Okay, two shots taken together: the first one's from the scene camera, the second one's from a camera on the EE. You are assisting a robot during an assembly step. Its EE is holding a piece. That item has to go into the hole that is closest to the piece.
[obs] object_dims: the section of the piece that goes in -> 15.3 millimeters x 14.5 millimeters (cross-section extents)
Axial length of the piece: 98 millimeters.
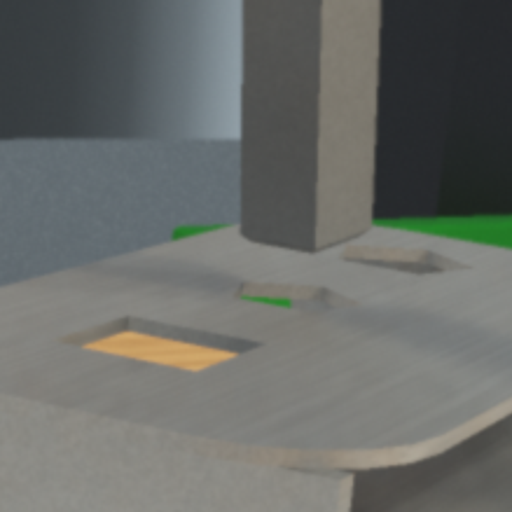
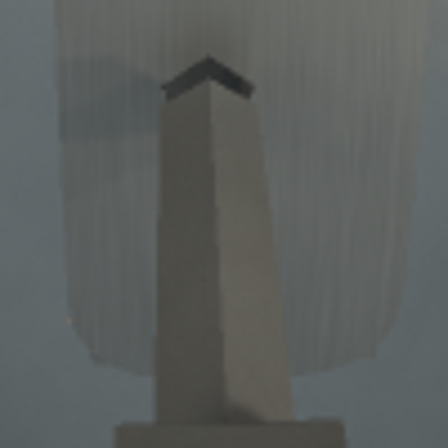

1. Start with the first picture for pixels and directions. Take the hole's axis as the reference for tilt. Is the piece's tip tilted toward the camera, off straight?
No.
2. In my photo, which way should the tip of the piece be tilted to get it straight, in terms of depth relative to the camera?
Toward the camera
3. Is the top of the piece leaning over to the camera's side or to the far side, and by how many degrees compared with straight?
To the camera's side, 10 degrees.
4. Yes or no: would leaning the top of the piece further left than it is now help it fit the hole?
no
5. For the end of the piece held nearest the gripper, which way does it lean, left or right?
left
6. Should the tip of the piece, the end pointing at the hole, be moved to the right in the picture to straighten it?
No
